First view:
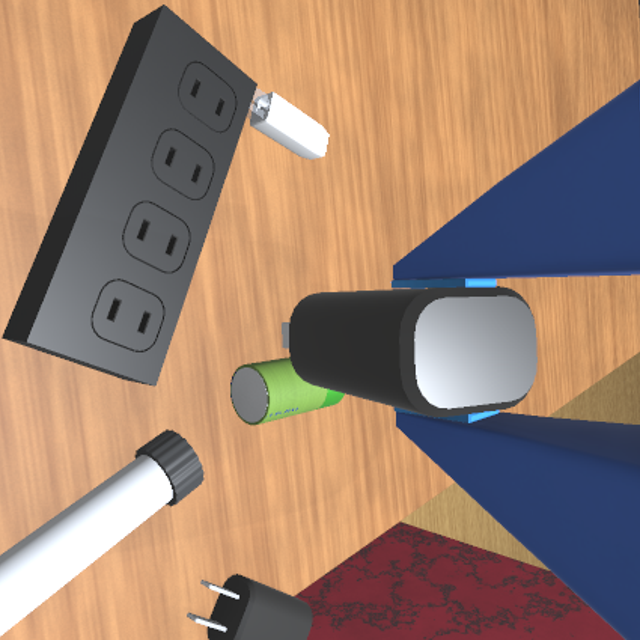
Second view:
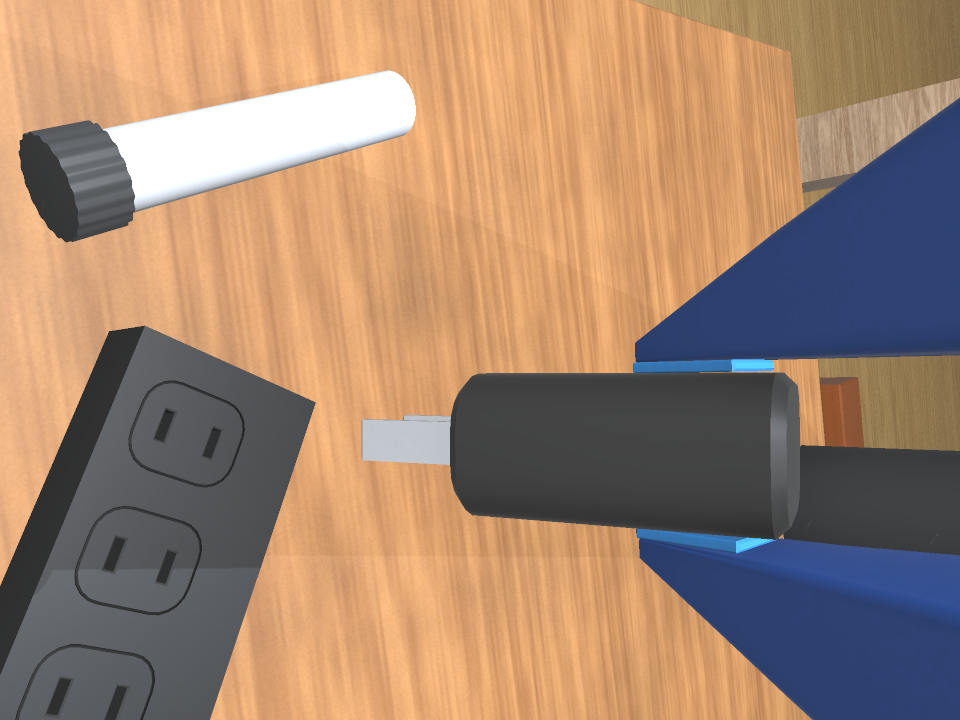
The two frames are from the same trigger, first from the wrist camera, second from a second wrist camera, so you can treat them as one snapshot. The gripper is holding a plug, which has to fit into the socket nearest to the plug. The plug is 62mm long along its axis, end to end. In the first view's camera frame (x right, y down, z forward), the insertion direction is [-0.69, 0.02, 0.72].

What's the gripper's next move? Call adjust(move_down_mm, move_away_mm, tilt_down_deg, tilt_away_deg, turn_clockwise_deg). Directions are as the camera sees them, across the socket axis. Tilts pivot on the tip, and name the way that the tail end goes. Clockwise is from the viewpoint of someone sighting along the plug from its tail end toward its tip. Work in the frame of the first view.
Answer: adjust(-2.0, -5.0, -1, 20, 23)
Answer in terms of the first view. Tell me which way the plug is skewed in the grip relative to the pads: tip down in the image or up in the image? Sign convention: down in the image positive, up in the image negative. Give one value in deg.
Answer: 1
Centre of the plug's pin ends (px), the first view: [306, 333]
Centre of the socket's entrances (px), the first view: [129, 316]
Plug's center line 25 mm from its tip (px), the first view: [357, 338]
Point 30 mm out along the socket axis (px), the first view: [178, 318]
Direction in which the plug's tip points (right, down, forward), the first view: [-0.40, 0.04, 0.92]
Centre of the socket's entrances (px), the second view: [189, 434]
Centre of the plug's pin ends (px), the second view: [384, 436]
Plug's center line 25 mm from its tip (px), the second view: [527, 441]
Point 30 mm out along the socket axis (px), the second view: [254, 438]
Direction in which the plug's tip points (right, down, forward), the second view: [-0.91, 0.01, 0.42]
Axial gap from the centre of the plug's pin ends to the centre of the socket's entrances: 80.3 mm
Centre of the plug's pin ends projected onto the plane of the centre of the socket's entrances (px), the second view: [169, 425]
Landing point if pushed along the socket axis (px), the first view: [141, 322]
